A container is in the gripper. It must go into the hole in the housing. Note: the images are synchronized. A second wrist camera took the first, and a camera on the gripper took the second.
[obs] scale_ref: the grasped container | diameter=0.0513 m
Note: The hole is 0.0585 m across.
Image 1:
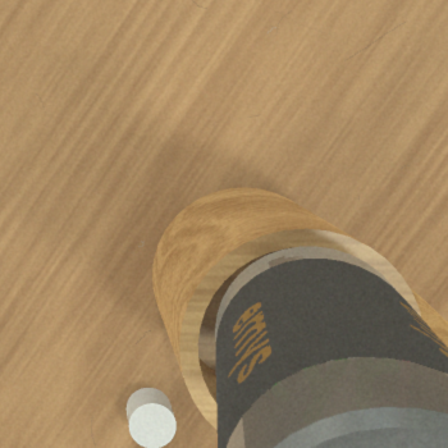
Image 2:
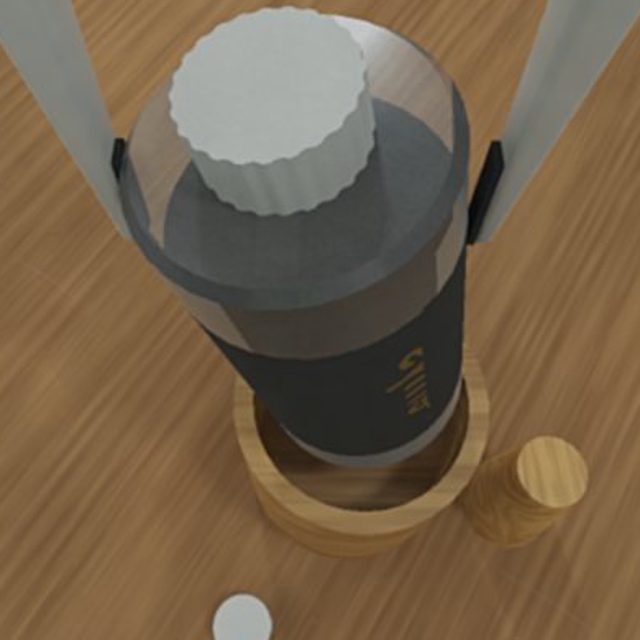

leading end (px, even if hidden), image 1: (310, 335)
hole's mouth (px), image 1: (301, 347)
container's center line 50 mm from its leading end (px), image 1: (342, 418)
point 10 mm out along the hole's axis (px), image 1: (312, 361)
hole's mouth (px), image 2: (360, 398)
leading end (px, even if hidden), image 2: (363, 371)
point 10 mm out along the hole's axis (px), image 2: (363, 387)
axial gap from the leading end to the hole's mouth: 6.0 mm
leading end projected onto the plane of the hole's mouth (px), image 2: (361, 378)
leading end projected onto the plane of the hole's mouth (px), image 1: (303, 328)
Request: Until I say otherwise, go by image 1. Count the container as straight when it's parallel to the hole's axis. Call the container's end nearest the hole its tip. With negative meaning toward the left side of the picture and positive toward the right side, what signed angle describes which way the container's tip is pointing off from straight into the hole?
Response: +10°
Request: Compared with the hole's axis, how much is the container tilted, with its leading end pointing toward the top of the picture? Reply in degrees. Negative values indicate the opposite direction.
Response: 0
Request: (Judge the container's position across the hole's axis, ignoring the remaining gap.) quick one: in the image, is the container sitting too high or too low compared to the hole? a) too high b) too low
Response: a
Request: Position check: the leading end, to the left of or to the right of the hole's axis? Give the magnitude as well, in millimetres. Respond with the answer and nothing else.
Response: right, 0.5 mm
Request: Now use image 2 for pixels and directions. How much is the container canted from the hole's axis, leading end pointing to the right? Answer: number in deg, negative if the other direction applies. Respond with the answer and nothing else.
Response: 10
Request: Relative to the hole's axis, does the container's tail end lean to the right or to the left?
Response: left
